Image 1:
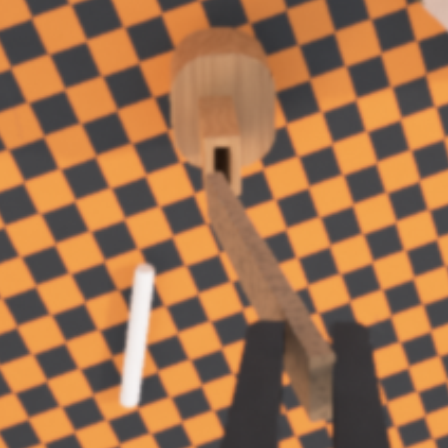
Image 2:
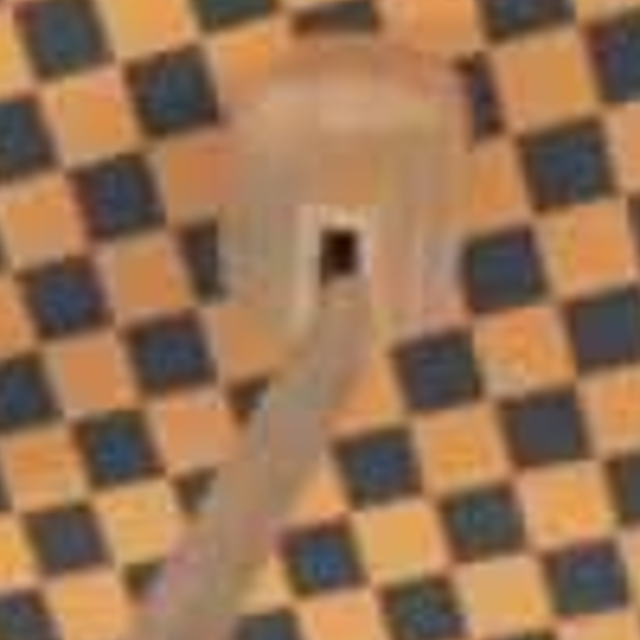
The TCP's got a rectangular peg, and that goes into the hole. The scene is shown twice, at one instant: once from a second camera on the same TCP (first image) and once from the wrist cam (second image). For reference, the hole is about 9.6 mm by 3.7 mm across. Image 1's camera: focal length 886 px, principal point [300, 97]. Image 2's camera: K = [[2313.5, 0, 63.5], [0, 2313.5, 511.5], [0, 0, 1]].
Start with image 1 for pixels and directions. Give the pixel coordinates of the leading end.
[214, 195]
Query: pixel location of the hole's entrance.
[222, 167]
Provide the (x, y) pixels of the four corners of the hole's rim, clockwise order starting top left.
[213, 147], [230, 146], [231, 187], [214, 188]
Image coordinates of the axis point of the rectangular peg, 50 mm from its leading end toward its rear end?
[281, 314]
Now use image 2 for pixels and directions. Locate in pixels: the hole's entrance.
[337, 277]
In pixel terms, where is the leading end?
[351, 323]
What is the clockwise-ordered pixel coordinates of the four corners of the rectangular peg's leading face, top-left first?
[334, 273], [371, 277], [367, 372], [331, 367]
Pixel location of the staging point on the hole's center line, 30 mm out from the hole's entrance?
[304, 393]
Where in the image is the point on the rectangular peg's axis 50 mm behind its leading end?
[189, 615]
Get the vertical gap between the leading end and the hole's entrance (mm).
12.5 mm
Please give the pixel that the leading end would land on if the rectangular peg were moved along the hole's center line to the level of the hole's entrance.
[362, 278]
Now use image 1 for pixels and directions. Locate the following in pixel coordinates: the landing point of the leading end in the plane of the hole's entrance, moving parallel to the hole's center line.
[211, 168]
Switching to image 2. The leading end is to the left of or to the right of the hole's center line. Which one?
right
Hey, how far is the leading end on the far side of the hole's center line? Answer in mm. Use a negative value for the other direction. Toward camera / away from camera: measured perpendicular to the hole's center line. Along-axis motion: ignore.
-0.5
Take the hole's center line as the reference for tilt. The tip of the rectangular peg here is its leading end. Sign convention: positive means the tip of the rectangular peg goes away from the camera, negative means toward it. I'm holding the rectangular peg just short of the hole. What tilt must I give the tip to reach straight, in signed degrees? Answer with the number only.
7
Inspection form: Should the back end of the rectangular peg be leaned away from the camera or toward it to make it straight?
The back end should be leaned 7° toward the camera.
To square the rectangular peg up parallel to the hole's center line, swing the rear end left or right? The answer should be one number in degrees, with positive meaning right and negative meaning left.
7
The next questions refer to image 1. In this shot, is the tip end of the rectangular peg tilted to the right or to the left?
It's tilted to the left.
